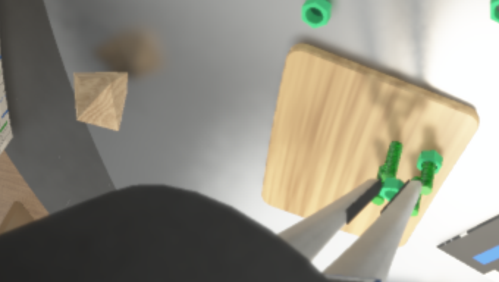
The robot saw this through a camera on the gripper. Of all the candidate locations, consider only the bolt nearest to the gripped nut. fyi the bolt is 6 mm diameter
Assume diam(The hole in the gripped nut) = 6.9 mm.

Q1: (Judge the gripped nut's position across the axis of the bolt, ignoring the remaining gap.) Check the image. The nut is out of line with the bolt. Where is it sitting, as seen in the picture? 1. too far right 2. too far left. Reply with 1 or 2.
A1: 1
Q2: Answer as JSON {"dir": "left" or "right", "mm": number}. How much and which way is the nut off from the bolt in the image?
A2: {"dir": "right", "mm": 3.5}
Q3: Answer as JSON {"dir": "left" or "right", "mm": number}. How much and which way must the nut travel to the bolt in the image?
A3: {"dir": "left", "mm": 3.5}
